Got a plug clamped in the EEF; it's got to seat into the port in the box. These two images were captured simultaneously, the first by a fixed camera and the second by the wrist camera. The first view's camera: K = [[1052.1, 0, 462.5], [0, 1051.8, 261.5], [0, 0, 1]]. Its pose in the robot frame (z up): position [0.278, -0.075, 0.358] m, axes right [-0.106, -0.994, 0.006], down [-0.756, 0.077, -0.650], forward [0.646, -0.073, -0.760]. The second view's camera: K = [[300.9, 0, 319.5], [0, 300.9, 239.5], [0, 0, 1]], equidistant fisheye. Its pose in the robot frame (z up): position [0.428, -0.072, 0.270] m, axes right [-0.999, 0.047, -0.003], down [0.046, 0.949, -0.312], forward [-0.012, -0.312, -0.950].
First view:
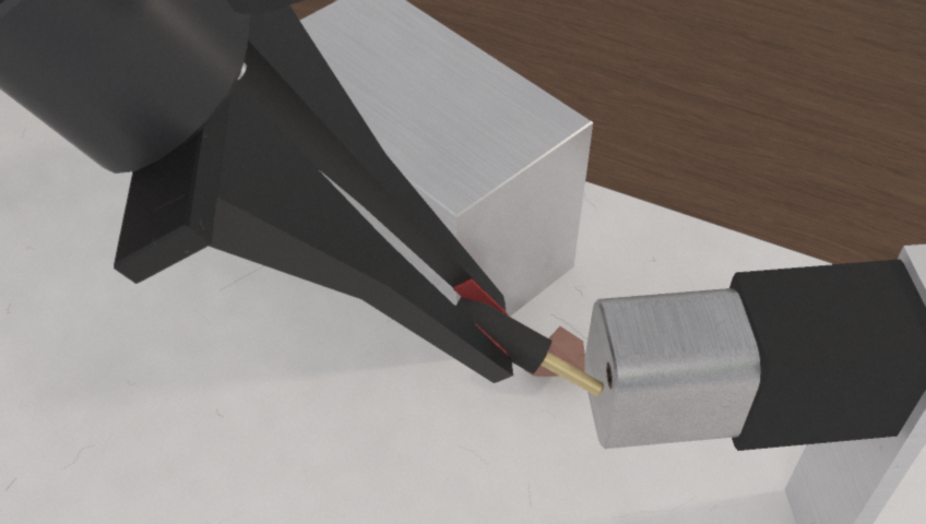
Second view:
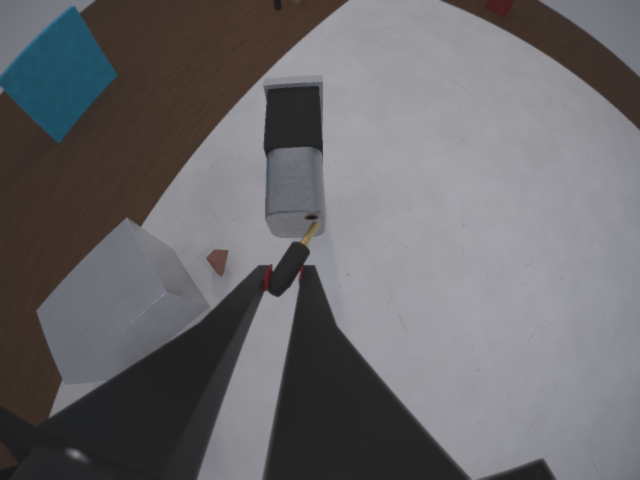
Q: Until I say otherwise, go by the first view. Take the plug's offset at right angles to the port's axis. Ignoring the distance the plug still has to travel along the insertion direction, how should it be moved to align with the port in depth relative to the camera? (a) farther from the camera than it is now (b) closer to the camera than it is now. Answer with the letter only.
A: b
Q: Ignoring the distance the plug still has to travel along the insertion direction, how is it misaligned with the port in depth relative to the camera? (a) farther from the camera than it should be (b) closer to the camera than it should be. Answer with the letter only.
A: a
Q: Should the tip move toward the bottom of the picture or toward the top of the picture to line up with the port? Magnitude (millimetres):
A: 3.7 mm up
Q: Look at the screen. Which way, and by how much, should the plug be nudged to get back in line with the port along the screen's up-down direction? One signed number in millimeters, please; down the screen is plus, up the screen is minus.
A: -3.7 mm
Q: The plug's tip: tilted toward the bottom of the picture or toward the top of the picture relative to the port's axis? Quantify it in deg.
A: 34° down
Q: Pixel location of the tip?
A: [601, 390]
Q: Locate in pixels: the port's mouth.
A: [609, 375]
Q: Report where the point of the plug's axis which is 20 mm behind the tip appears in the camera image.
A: [535, 353]
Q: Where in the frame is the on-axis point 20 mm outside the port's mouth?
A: [534, 382]
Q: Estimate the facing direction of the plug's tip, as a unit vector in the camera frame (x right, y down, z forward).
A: [0.87, 0.49, 0.01]
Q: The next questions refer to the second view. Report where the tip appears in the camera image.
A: [316, 223]
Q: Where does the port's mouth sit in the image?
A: [311, 217]
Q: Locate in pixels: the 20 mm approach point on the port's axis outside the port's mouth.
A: [312, 255]
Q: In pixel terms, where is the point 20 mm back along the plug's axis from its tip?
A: [298, 251]
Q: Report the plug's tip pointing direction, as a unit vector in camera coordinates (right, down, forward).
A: [0.42, -0.71, 0.57]
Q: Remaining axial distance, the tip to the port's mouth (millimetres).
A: 2.3 mm
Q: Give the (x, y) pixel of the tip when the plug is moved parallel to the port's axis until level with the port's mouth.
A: [316, 219]
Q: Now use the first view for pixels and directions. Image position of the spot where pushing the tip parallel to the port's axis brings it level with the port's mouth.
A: [609, 389]
